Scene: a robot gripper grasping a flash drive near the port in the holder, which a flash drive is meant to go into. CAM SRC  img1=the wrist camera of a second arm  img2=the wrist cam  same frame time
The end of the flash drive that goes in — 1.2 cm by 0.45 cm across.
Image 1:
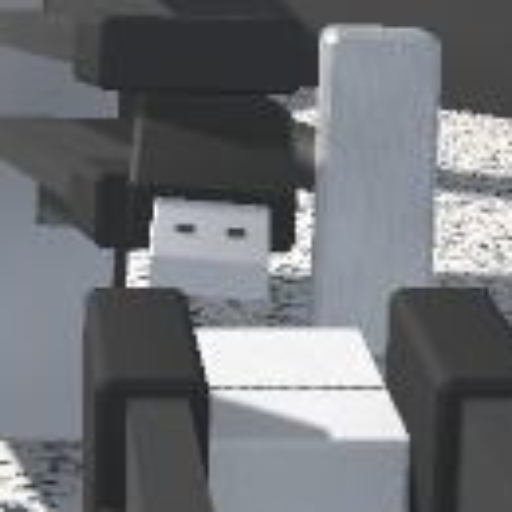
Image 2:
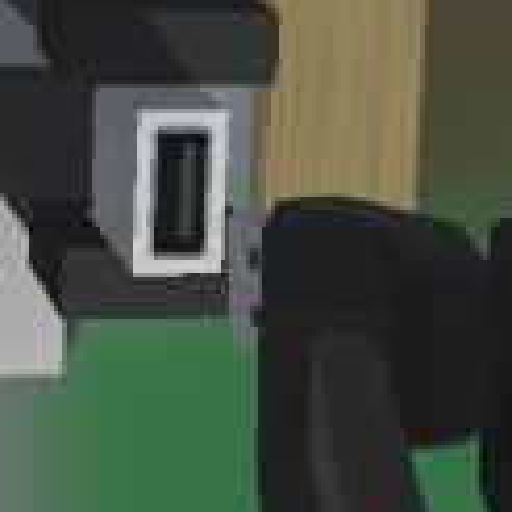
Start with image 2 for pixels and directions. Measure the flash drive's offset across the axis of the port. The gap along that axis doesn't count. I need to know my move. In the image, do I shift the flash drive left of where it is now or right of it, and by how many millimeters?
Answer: Left of it, 2.0 mm
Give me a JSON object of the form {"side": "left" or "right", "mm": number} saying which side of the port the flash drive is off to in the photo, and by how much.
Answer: {"side": "right", "mm": 2.0}
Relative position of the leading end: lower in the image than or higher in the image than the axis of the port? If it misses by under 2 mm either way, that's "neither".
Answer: lower
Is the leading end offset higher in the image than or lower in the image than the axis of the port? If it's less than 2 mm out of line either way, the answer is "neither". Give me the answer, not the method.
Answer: lower
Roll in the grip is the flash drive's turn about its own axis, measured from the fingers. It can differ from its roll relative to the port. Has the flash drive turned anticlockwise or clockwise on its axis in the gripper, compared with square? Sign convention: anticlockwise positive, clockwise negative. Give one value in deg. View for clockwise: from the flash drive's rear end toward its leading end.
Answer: +2.6
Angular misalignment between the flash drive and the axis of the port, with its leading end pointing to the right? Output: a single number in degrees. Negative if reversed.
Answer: -11.6
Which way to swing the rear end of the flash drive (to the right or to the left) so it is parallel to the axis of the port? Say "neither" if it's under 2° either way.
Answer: left
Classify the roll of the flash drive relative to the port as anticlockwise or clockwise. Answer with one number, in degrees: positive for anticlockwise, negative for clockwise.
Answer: +2.4
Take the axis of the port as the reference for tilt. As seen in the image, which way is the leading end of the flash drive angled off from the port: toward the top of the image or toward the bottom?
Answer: bottom
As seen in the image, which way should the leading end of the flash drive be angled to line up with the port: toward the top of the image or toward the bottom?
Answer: top
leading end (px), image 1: x=208, y=279
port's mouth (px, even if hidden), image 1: x=264, y=377
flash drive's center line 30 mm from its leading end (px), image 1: x=213, y=140
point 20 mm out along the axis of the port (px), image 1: x=238, y=298
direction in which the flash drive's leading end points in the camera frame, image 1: [-0.11, 0.38, -0.92]
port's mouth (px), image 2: x=180, y=192
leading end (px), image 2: x=248, y=276
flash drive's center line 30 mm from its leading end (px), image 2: x=416, y=334
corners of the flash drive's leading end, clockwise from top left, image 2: x=224, y=213, x=268, y=209, x=272, y=338, x=229, y=343
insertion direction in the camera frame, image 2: [-0.17, -0.11, 0.98]
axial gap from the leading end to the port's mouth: 1.98 cm
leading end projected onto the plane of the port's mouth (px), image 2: x=199, y=222
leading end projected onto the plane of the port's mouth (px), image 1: x=230, y=355
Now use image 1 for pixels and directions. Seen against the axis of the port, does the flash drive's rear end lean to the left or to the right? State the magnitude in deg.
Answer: right, 9.6°
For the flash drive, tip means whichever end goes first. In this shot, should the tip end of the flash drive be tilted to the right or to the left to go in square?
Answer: It should be tilted to the right.
